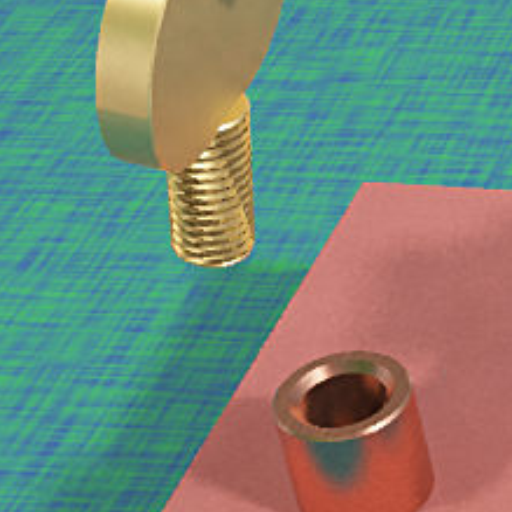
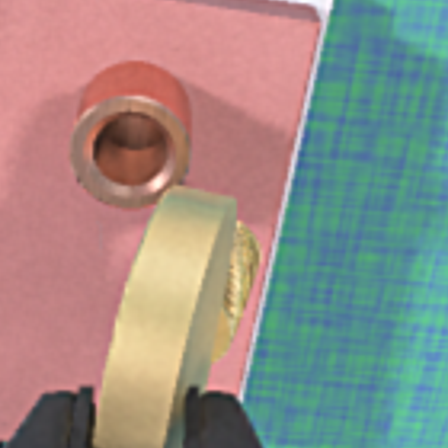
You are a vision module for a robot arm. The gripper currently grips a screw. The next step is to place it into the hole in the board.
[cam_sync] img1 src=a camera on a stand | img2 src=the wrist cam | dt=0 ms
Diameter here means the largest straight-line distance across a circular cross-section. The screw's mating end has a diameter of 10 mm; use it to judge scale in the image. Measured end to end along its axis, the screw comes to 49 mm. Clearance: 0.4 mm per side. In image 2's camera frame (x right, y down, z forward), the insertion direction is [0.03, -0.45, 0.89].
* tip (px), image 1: [213, 243]
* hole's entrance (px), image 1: [341, 393]
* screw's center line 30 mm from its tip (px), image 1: [202, 40]
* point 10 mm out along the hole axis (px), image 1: [325, 329]
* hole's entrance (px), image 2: [129, 155]
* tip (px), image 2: [223, 251]
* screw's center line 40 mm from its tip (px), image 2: [147, 425]
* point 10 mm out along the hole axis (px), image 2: [126, 184]
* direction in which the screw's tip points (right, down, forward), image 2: [0.23, -0.39, 0.89]
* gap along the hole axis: 19.9 mm
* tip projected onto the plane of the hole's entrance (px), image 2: [219, 186]
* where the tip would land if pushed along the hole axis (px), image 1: [249, 371]

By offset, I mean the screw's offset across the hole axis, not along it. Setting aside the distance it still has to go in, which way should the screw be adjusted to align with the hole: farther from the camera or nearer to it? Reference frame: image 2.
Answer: Nearer

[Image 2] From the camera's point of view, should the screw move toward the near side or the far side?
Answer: Toward the near side.

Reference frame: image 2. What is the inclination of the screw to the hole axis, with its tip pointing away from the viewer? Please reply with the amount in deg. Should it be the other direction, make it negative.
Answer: +3

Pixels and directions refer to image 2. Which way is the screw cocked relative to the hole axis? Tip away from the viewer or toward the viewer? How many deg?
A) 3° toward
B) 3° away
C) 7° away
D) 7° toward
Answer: B

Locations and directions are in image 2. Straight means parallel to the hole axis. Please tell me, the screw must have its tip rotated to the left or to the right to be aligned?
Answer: To the left.

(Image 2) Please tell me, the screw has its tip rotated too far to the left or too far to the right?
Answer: Too far to the right.

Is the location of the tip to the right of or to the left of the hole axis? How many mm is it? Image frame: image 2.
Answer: right, 12.9 mm

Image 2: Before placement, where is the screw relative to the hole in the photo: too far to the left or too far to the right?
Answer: It's too far to the right.
